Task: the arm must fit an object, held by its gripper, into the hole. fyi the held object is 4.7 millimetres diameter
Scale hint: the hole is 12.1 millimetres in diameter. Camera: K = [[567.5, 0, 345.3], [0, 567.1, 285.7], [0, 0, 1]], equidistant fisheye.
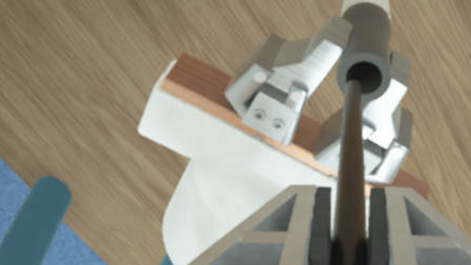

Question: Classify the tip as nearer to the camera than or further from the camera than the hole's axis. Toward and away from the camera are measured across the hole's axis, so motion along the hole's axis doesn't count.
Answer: Nearer

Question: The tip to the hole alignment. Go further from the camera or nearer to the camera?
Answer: Further
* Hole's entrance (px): (364, 77)

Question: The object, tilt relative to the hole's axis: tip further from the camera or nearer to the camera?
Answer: Further

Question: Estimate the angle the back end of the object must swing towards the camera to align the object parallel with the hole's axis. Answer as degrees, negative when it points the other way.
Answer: -11

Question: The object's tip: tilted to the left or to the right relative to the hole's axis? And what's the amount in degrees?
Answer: 1° left
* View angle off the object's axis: 12°
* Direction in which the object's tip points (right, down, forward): [0.02, -0.53, 0.85]
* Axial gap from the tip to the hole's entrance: 26 mm
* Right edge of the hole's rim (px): (382, 78)
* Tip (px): (353, 88)
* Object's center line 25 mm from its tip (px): (352, 109)
